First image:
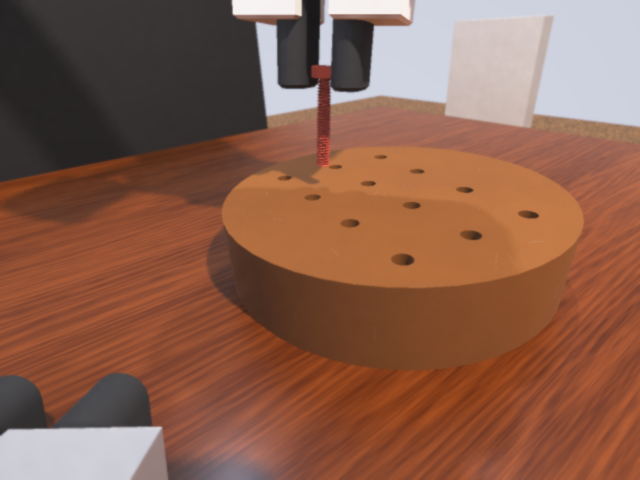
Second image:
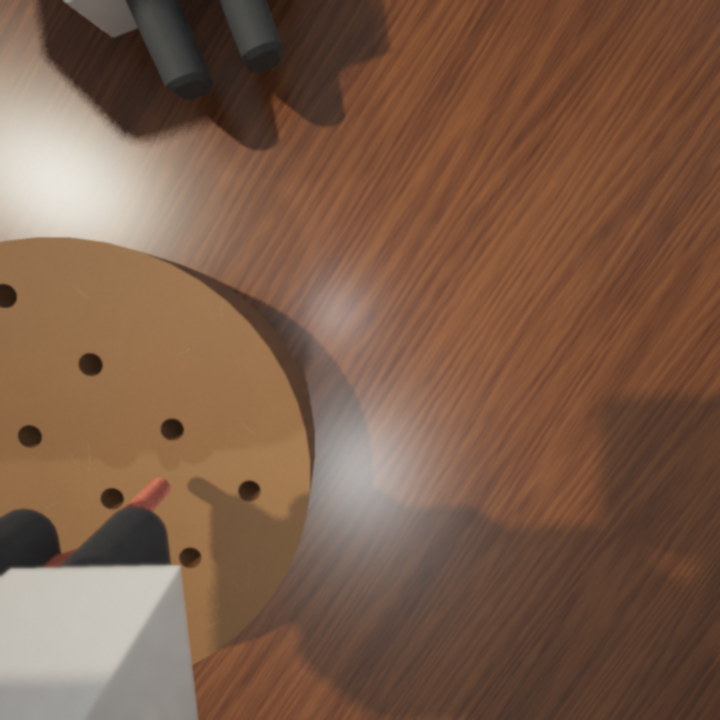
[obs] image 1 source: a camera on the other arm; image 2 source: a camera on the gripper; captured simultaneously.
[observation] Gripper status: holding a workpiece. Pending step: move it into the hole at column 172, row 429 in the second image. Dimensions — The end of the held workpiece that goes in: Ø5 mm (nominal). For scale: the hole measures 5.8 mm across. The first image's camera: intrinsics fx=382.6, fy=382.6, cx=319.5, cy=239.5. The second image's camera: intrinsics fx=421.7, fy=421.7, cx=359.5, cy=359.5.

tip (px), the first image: (322, 165)
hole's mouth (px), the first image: (312, 197)
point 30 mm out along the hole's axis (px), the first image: (306, 108)
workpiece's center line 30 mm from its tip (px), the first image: (324, 76)
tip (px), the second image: (160, 487)
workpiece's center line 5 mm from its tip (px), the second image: (150, 497)
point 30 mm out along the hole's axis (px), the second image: (107, 475)
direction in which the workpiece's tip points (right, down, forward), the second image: [-0.01, -0.17, 0.98]
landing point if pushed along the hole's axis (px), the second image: (174, 473)
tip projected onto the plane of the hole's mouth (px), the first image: (324, 186)

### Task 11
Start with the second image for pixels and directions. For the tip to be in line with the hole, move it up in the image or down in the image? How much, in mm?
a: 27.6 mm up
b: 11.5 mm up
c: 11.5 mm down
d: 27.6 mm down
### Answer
b

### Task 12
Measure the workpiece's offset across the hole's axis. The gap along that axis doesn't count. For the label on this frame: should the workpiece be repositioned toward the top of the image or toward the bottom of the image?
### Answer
Top

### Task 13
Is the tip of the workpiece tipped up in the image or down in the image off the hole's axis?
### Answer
up

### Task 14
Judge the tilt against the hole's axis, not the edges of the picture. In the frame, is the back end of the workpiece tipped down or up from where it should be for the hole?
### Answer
down

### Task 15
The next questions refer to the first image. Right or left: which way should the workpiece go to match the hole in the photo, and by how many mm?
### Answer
Left, 4.4 mm
